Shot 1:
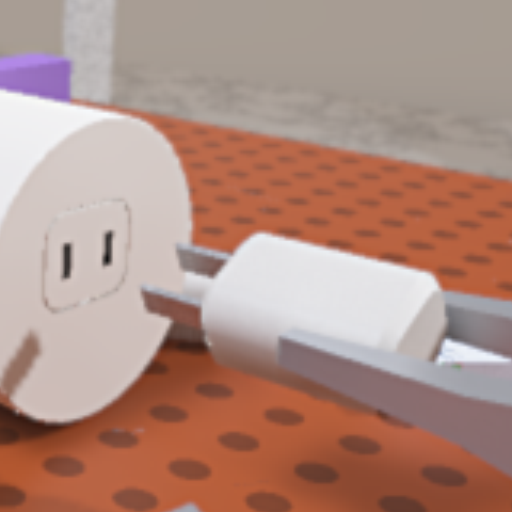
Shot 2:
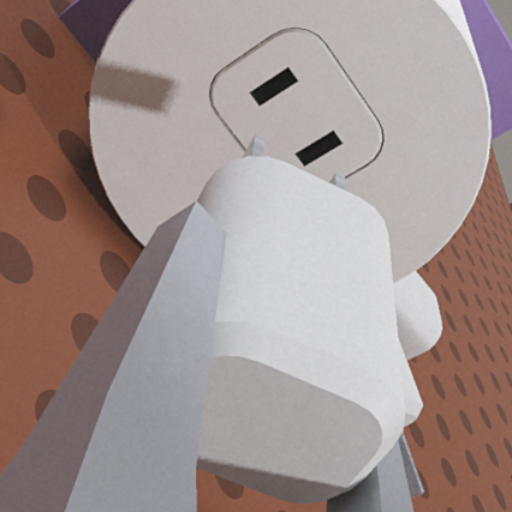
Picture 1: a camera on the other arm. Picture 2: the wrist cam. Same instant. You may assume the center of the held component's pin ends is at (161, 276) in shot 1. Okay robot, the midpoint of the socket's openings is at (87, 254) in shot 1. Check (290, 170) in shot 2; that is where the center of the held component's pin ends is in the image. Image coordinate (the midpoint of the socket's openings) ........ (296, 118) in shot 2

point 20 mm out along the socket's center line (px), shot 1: (166, 279)
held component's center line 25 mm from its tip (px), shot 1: (278, 309)
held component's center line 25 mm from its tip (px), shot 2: (281, 274)
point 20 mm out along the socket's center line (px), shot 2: (286, 173)
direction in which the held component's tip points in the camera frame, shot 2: [0.08, -0.58, 0.81]
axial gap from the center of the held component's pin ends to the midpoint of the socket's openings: 18.2 mm
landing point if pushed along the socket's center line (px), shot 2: (299, 121)
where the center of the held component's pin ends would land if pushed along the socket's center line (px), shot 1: (89, 253)
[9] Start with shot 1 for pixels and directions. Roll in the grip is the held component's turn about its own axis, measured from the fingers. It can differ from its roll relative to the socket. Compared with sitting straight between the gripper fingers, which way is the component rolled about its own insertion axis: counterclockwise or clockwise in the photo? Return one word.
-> counterclockwise
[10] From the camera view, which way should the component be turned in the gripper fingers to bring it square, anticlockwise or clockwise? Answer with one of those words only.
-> clockwise
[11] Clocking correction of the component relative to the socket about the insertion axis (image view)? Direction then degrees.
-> CW 27 deg
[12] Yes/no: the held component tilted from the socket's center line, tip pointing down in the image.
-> yes
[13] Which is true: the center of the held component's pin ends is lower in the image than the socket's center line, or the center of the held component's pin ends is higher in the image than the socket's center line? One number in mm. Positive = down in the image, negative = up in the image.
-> -0.4
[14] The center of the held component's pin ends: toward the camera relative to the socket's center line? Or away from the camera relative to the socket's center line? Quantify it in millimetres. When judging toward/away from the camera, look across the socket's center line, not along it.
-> 0.5 mm away
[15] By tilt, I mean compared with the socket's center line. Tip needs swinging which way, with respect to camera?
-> Away from the camera.
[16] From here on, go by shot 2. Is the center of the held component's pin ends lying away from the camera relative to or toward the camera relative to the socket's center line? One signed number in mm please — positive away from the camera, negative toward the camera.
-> 0.4
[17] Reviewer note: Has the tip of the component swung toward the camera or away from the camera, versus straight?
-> The tip has swung 3° toward the camera.
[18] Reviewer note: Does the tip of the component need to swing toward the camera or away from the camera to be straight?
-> The tip needs to swing 3° away from the camera.
